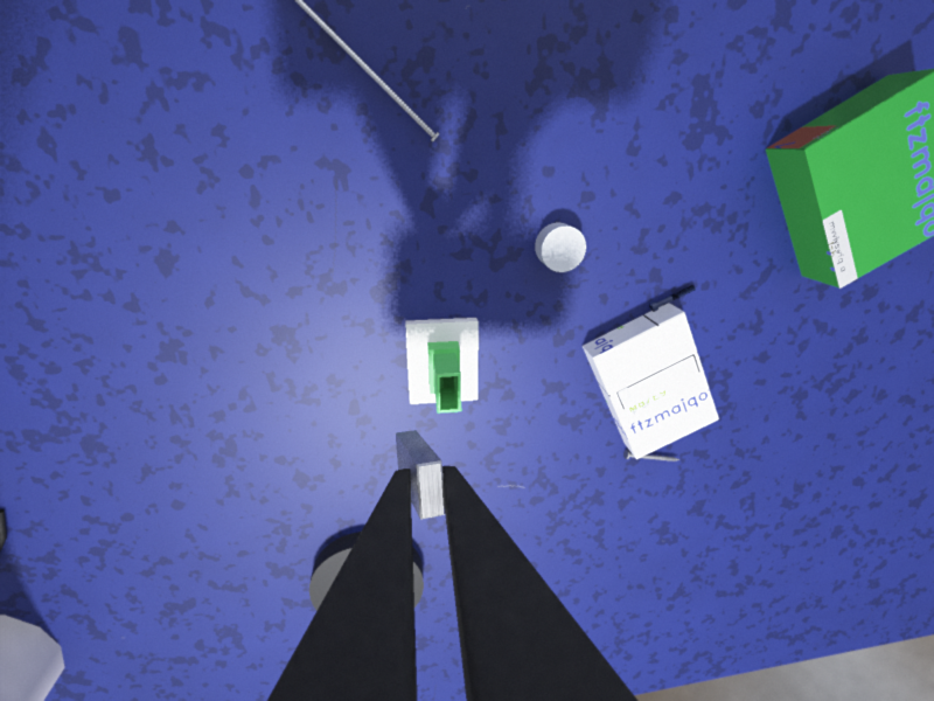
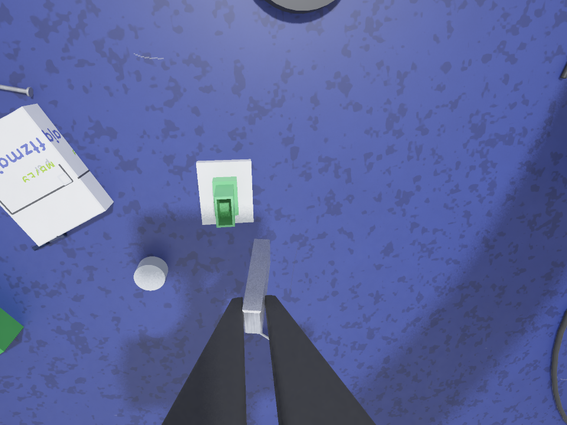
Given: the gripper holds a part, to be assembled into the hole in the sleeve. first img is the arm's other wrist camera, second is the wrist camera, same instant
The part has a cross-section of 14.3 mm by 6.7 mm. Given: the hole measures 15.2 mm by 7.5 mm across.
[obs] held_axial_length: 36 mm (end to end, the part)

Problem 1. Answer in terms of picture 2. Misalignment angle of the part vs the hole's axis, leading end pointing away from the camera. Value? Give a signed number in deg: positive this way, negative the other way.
-18
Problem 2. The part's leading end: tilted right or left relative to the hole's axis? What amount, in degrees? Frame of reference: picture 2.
Right, 10 degrees
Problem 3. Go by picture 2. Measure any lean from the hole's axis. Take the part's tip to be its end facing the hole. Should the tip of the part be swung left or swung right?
It should be swung left.
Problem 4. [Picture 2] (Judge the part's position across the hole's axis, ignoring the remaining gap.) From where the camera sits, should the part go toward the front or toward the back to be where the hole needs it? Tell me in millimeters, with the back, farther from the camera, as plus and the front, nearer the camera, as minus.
-1 mm
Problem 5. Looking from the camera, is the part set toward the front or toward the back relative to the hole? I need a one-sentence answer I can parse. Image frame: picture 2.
It is set toward the back.
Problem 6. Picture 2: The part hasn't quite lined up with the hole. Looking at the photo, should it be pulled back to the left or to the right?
It should be pulled back to the left.
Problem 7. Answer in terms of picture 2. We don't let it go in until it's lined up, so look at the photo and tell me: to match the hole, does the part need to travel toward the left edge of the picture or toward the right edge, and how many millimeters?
Toward the left edge, 17 mm
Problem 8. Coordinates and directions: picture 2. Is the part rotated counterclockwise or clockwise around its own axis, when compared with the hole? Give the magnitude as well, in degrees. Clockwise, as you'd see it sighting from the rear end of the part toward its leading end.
Clockwise, 1 degree
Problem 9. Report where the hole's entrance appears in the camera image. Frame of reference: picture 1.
(449, 393)
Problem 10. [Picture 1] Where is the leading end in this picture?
(406, 452)
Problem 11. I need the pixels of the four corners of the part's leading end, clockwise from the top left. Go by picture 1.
(396, 433), (414, 431), (416, 471), (399, 473)
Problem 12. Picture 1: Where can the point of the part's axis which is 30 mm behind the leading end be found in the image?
(426, 482)
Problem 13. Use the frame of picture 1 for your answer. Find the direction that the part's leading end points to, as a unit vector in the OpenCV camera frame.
[-0.29, -0.07, 0.95]
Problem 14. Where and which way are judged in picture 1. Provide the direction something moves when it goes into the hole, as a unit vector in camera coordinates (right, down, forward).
[-0.12, -0.38, 0.92]
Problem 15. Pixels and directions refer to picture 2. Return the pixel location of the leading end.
(262, 249)
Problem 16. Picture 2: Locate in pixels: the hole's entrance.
(224, 212)
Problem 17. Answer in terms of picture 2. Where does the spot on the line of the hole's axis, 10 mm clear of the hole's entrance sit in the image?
(224, 219)
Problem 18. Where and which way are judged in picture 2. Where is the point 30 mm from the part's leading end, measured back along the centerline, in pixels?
(254, 309)
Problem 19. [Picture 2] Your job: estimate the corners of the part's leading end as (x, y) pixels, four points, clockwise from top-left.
(255, 238), (268, 239), (269, 260), (256, 259)
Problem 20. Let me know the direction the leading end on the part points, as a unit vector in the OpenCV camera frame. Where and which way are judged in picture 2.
[0.06, -0.65, 0.76]
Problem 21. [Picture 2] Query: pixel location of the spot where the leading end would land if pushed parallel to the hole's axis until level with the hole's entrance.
(257, 213)
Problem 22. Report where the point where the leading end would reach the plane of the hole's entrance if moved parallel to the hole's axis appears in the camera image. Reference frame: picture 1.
(405, 393)
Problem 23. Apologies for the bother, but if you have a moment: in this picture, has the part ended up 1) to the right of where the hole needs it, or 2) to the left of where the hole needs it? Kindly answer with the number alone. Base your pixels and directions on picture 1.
2
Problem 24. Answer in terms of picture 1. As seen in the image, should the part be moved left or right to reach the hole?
Right
